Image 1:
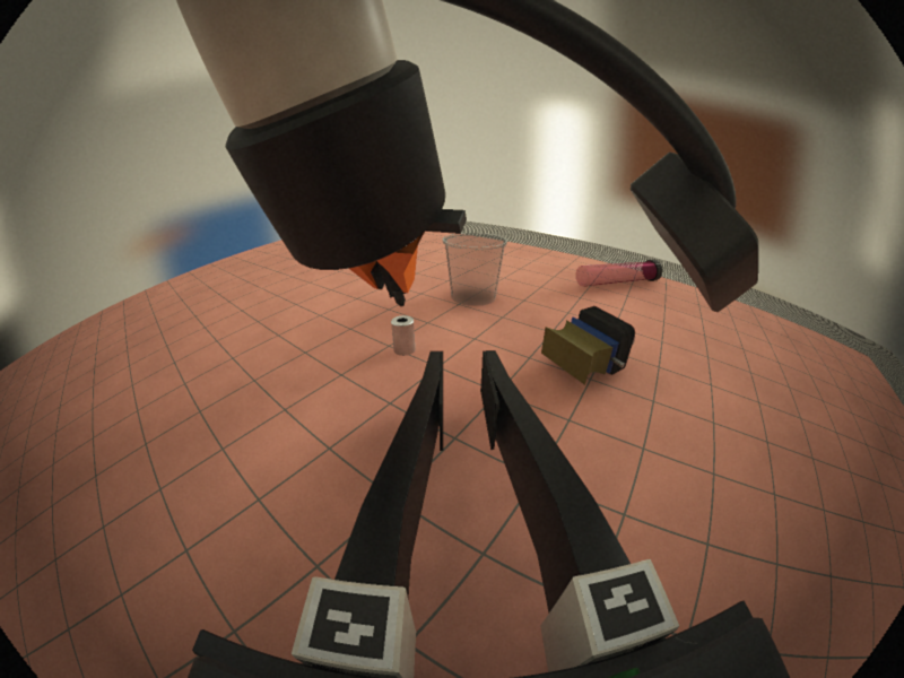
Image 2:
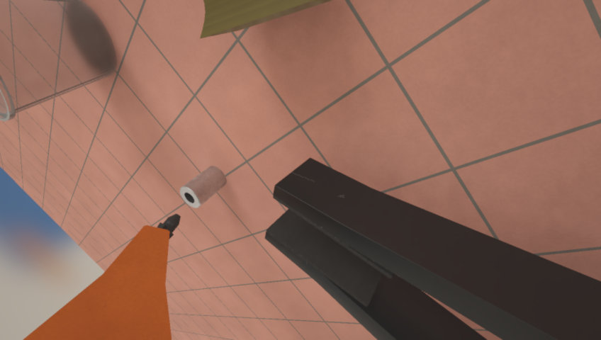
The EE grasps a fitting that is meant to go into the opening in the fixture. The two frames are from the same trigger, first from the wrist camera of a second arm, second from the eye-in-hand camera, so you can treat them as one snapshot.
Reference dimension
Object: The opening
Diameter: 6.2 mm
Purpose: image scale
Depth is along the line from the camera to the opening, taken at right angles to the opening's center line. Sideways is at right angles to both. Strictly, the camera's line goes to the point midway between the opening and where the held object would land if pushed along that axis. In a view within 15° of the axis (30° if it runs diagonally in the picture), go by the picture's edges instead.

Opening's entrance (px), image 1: (402, 320)
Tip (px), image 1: (402, 305)
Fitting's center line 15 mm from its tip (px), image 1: (394, 282)
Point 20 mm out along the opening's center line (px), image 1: (400, 288)
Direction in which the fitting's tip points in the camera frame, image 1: [0.24, 0.80, 0.55]
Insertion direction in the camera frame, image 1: [0.01, 0.87, 0.49]
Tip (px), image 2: (178, 215)
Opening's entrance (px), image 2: (189, 197)
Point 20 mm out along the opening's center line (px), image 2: (155, 224)
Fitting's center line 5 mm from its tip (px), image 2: (170, 224)
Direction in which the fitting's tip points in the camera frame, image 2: [0.41, -0.70, 0.59]
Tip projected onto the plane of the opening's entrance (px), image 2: (196, 200)
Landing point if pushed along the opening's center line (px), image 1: (403, 323)
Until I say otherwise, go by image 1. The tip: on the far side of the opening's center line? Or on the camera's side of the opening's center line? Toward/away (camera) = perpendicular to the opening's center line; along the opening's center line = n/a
Camera's side
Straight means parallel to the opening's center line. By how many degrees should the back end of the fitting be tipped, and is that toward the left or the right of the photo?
14.1°, toward the right.
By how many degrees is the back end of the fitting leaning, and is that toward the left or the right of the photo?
14.1°, toward the left.
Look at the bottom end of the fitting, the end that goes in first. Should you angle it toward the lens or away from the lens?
toward
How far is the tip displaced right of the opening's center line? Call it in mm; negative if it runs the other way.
0.6
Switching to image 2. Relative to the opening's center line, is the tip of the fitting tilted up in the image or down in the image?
Up
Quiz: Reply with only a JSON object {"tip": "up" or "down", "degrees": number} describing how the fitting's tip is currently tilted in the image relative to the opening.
{"tip": "up", "degrees": 11.8}
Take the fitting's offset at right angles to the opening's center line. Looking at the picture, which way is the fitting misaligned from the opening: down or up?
Down
